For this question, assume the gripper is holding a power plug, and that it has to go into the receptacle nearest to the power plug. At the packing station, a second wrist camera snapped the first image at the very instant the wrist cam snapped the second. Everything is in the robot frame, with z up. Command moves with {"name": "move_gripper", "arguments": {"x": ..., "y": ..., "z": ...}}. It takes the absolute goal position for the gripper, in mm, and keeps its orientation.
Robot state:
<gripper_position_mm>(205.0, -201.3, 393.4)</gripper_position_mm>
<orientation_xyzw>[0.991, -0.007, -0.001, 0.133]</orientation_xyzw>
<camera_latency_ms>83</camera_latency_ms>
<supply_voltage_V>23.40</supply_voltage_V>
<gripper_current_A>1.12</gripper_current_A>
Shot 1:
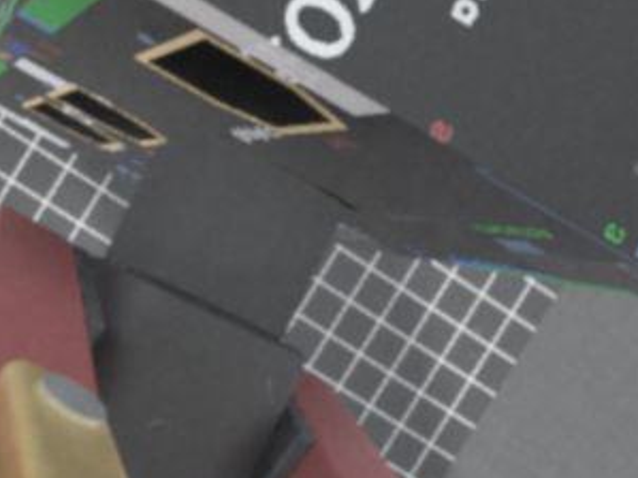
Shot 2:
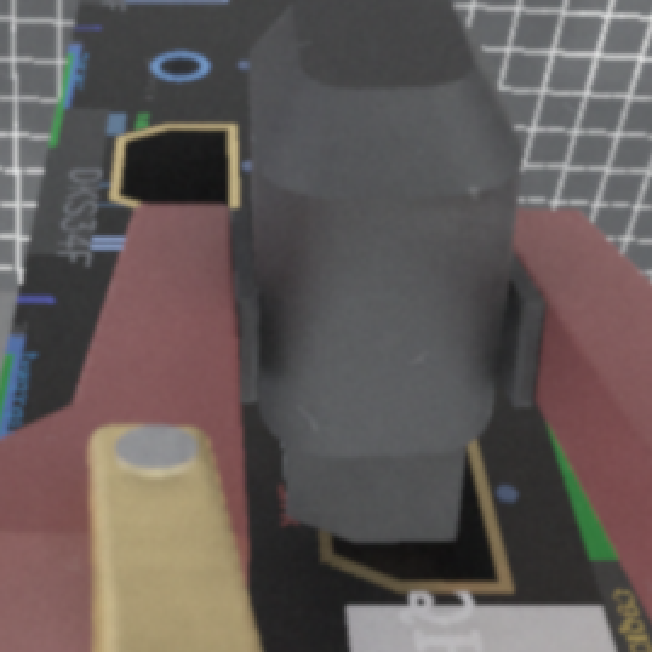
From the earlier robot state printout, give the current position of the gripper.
(205.0, -201.3, 393.4)
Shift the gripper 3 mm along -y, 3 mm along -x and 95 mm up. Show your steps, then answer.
Now at (205.0, -201.3, 393.4)
Move by (-3.0, -3.0, 95.0)
x: 205.0 - 3.0 = 202.0
y: -201.3 - 3.0 = -204.3
z: 393.4 + 95.0 = 488.4
So: {"name": "move_gripper", "arguments": {"x": 202.0, "y": -204.3, "z": 488.4}}
